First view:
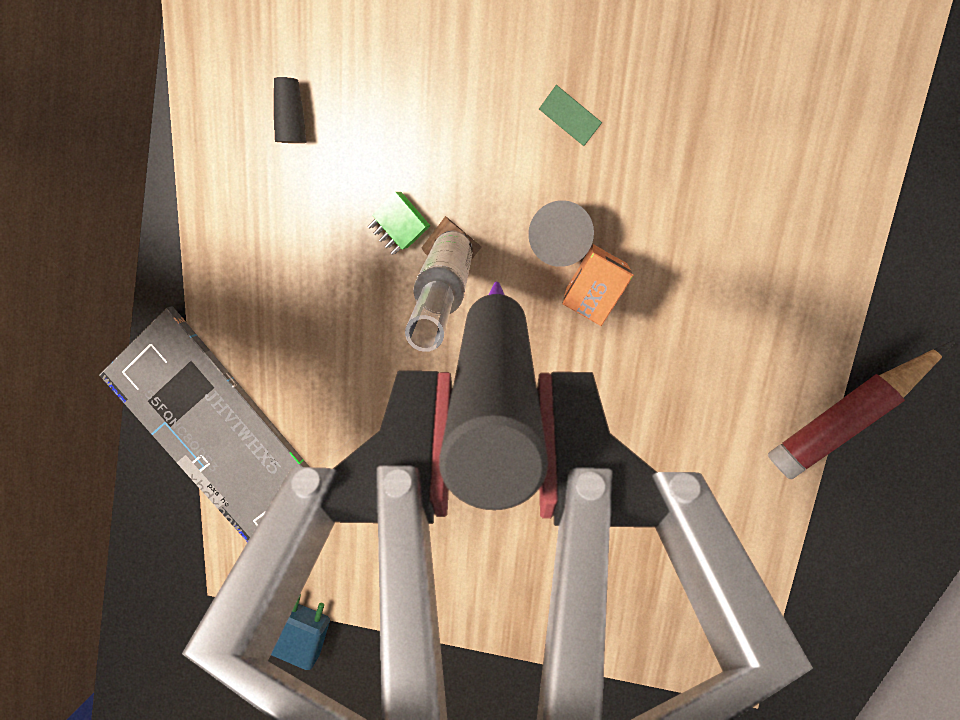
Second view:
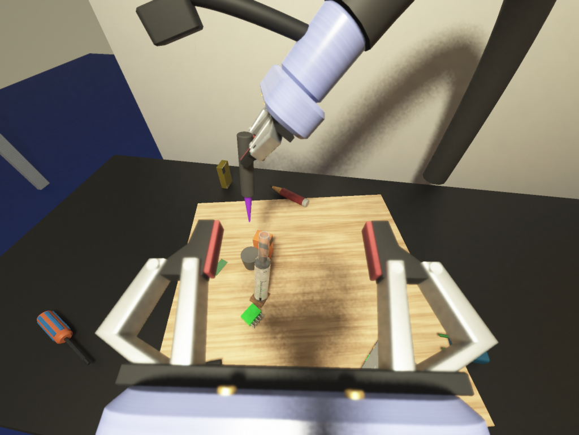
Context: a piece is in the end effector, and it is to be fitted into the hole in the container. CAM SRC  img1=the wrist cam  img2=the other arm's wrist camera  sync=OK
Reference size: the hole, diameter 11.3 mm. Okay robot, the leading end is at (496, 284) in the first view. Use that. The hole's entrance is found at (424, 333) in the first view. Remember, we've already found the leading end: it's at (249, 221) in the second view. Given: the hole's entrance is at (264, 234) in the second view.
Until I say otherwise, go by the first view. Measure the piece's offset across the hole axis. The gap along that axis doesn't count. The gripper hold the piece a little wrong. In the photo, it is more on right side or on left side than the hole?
Right side

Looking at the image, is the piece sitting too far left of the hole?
No

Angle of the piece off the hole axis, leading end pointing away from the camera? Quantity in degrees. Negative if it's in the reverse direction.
2

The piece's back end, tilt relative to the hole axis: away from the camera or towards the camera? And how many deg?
Towards, 2 degrees

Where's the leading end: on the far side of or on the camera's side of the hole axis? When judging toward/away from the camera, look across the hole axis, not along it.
Camera's side

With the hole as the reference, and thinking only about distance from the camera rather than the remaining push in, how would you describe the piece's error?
Closer to the camera than the target

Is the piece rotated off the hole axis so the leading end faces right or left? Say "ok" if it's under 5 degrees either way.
ok
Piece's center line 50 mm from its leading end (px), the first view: (496, 327)
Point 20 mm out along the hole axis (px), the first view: (417, 354)
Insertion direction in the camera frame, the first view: [0.03, -0.39, 0.92]
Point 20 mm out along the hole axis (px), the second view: (264, 223)
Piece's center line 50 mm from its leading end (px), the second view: (247, 191)
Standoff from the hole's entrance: 0.2 mm
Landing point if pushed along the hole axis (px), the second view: (249, 221)
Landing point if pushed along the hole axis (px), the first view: (496, 284)
